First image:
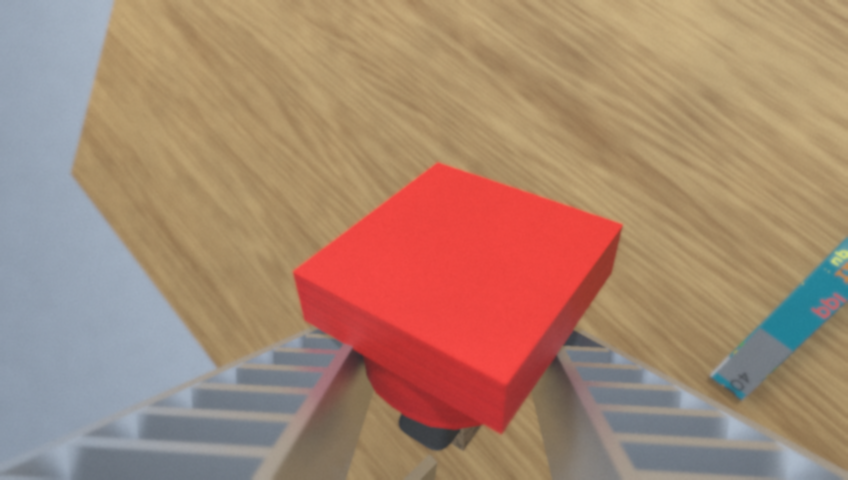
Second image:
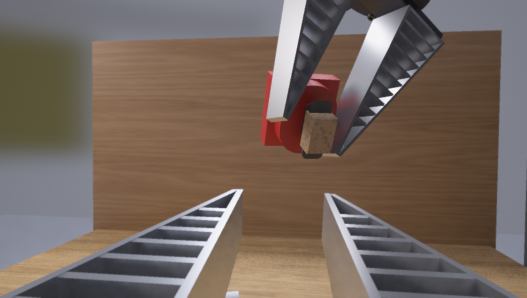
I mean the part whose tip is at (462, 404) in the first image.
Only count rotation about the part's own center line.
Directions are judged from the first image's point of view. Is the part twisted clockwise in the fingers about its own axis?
Yes
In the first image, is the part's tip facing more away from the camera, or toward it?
Away
